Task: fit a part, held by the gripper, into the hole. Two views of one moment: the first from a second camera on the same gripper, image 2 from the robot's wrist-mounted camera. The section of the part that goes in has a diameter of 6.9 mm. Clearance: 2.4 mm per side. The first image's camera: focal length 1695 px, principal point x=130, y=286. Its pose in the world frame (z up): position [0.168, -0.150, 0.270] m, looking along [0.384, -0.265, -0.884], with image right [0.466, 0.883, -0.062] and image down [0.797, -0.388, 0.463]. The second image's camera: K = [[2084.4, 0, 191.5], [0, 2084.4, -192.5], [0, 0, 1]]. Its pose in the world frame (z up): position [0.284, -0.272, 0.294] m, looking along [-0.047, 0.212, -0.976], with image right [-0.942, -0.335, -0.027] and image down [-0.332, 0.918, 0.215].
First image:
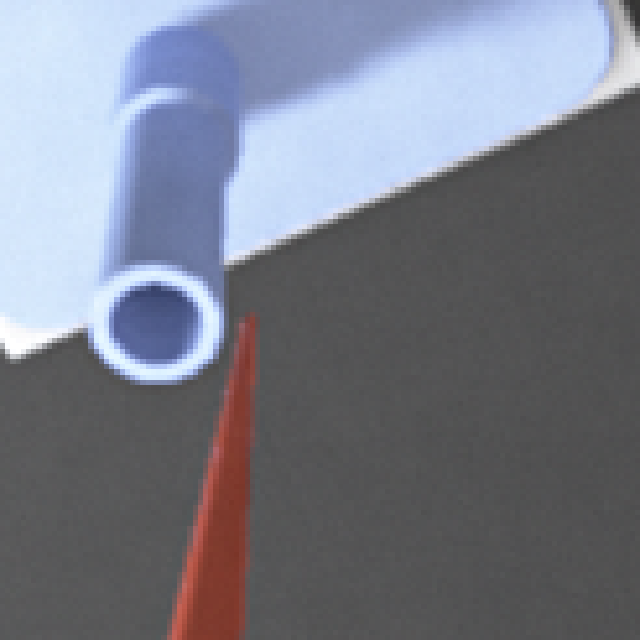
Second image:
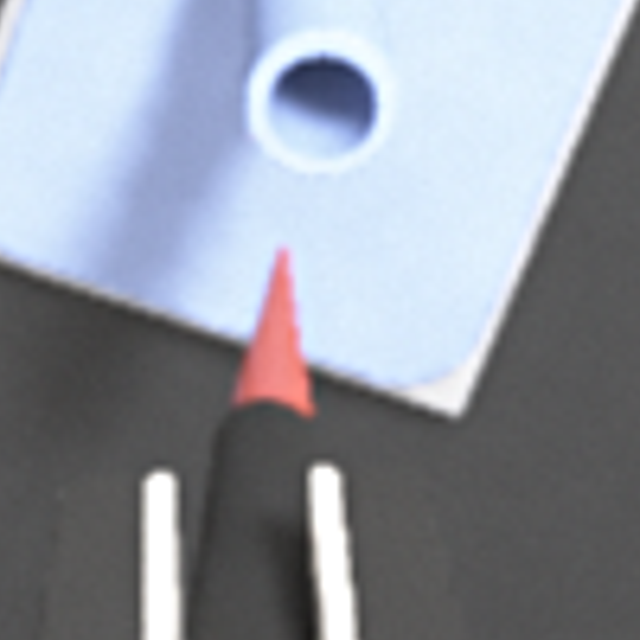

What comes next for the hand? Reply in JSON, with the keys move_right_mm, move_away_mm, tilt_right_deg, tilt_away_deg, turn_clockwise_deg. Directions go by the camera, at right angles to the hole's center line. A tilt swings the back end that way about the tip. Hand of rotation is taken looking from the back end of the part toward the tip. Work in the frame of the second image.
{"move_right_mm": 4.9, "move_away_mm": -11.7, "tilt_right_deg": 2, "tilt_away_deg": 9, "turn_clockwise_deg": 0}

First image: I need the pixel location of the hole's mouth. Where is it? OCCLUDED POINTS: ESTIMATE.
x=156, y=324

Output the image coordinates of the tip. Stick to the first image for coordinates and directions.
x=250, y=319

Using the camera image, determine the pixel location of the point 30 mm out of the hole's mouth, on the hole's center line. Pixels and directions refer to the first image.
x=142, y=462

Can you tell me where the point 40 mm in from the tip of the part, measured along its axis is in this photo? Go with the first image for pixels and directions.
x=216, y=570

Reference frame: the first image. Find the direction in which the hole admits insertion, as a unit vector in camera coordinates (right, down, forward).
[0.06, -0.46, 0.88]

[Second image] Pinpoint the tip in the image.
x=283, y=252

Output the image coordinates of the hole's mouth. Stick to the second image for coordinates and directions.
x=322, y=106

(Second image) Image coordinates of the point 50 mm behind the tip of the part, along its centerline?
x=268, y=433

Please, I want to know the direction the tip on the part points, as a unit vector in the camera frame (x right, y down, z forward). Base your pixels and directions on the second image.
[0.07, -0.06, 1.00]

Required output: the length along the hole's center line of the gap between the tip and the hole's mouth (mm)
9.2 mm

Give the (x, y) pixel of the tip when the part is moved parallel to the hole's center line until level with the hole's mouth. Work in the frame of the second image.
x=281, y=215

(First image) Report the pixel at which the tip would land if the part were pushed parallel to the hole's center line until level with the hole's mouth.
x=250, y=282
